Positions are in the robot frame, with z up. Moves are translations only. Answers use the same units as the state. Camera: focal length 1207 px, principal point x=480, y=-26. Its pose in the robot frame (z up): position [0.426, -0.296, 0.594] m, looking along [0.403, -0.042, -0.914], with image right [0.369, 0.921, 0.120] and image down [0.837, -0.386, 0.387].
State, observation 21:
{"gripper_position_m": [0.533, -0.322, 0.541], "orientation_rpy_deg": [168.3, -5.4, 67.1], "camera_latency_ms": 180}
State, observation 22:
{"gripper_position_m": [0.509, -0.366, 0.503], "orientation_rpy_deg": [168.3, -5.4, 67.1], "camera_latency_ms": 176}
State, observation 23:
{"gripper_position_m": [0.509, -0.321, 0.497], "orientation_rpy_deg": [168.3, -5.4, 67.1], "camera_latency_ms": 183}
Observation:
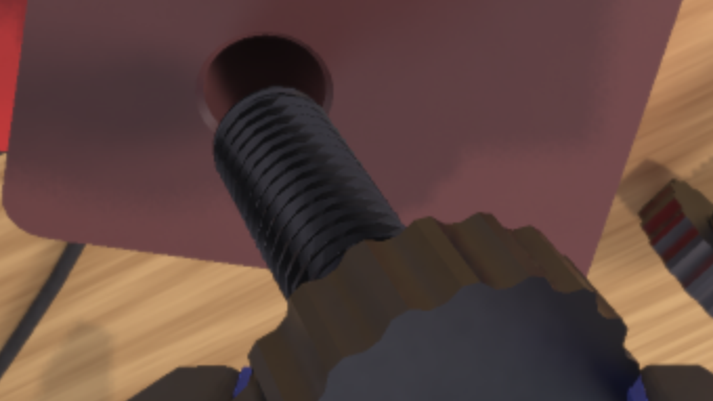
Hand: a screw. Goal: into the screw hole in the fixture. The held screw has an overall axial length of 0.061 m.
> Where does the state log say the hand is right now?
[0.509, -0.321, 0.497]

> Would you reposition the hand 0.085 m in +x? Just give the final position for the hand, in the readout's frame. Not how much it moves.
[0.594, -0.321, 0.497]

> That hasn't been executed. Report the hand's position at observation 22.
[0.509, -0.366, 0.503]

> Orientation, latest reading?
[168.3, -5.4, 67.1]
